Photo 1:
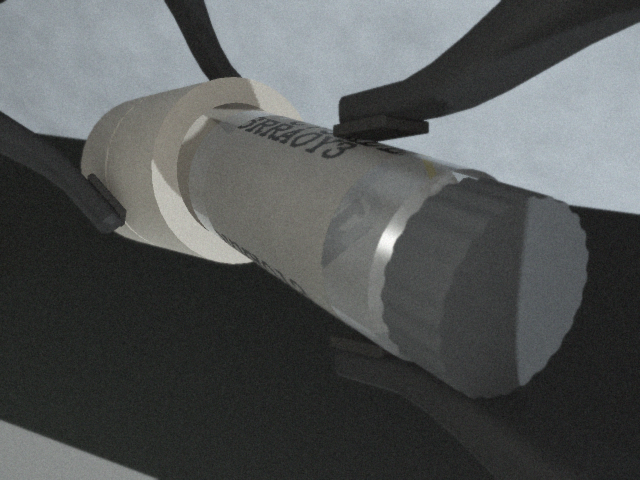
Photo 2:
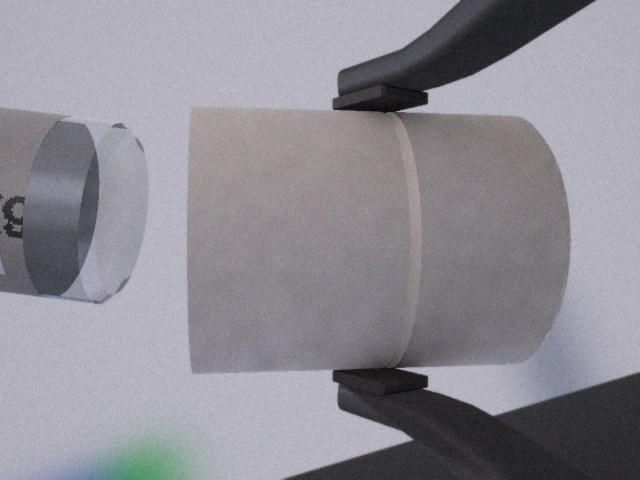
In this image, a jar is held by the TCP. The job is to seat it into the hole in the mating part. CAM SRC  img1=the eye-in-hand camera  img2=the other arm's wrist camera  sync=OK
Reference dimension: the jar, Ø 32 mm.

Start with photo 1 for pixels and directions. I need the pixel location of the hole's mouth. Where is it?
(240, 171)
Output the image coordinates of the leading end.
(248, 177)
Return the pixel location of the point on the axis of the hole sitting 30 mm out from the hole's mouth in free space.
(306, 172)
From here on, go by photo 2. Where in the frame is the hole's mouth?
(193, 240)
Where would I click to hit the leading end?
(125, 215)
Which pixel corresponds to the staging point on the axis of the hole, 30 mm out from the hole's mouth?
(19, 240)
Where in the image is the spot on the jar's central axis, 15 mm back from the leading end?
(41, 204)
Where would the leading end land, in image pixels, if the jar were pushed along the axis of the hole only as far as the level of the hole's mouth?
(193, 215)
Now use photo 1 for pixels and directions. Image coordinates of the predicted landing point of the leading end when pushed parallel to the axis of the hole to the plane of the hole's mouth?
(225, 176)
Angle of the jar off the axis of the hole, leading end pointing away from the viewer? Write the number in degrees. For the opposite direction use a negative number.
1.0
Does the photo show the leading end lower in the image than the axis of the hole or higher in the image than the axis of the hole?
lower
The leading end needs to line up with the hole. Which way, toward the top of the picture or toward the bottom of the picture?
up
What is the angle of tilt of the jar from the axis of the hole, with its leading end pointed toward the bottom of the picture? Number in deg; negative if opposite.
-11.5
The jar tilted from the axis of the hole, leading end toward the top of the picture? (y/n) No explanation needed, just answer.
yes
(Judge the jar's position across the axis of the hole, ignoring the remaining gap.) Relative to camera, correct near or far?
Far
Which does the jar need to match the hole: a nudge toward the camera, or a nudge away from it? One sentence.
It needs a nudge away from the camera.
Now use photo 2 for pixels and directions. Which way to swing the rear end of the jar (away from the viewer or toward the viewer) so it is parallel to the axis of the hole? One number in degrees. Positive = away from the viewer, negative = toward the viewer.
-9.1
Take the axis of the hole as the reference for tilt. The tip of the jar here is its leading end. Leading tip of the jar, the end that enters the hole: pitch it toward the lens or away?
Away
